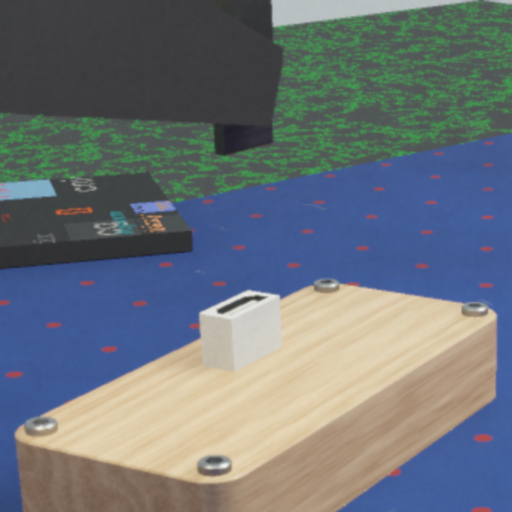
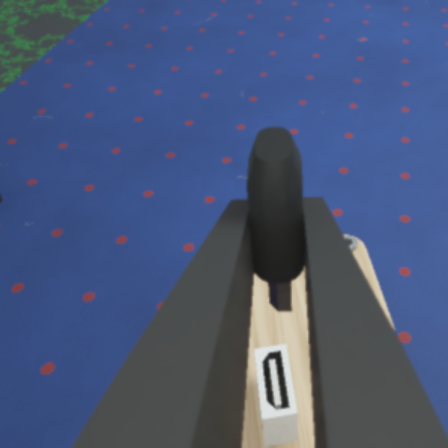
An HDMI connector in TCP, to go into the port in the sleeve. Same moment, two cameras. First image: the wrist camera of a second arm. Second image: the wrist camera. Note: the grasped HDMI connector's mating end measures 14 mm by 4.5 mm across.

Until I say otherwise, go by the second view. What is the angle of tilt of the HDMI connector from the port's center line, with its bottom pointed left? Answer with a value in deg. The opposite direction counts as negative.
0.0

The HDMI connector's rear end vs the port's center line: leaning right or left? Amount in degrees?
0.0 deg

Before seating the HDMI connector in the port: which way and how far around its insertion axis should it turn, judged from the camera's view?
counterclockwise 7.7°

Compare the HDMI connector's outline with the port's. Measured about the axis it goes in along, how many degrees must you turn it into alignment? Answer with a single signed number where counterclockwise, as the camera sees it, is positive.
+7.7 degrees
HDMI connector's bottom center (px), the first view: (241, 148)
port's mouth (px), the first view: (240, 304)
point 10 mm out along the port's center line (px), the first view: (237, 257)
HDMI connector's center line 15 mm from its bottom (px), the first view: (237, 71)
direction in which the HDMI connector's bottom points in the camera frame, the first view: [0.00, 0.93, 0.38]
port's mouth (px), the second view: (274, 379)
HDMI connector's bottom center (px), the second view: (280, 283)
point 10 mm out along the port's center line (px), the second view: (273, 353)
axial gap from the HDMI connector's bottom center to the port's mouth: 32.6 mm
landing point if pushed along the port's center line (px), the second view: (285, 378)
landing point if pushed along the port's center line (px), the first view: (249, 306)
